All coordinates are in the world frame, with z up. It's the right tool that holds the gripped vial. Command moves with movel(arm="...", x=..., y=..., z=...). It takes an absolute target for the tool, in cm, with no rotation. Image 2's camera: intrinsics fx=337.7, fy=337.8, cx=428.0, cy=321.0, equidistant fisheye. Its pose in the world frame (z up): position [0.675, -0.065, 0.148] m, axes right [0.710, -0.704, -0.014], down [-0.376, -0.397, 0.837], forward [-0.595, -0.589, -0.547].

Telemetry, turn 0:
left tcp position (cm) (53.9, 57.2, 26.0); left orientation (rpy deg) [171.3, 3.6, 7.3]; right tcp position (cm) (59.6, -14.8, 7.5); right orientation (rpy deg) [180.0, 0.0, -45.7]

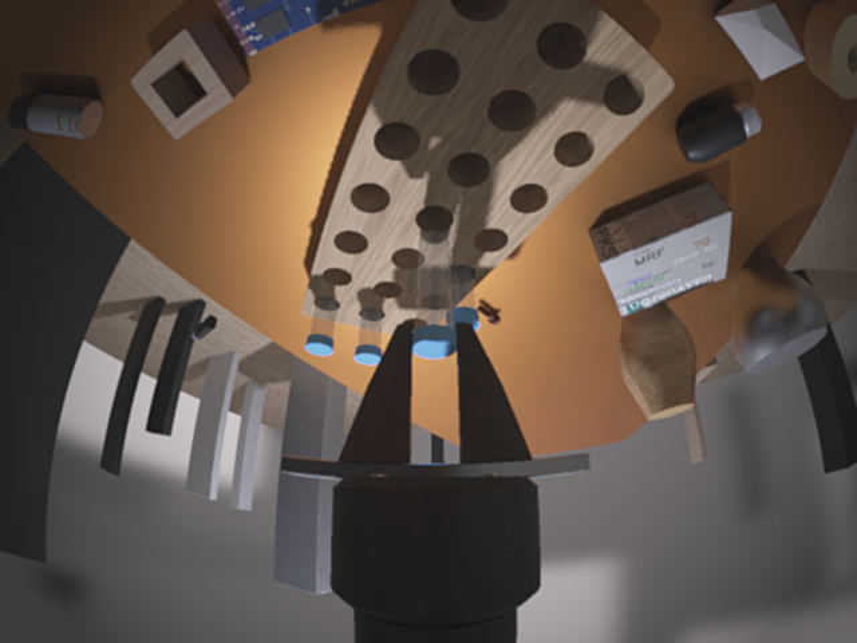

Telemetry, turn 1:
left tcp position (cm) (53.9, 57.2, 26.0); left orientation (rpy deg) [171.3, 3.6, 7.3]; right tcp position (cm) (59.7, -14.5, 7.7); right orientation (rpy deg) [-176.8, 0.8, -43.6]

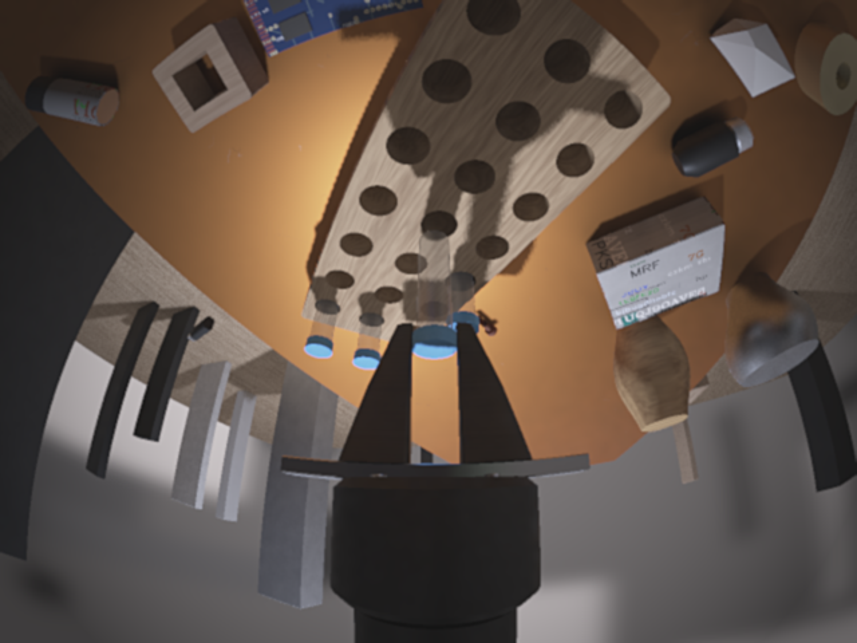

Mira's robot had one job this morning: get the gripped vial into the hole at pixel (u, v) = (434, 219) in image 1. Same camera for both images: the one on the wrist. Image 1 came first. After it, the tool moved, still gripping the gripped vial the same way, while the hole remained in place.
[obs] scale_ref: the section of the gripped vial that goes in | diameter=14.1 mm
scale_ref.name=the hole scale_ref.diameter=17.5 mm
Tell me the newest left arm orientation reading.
[171.3, 3.6, 7.3]
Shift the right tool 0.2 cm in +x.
movel(arm="right", x=59.9, y=-14.5, z=7.7)
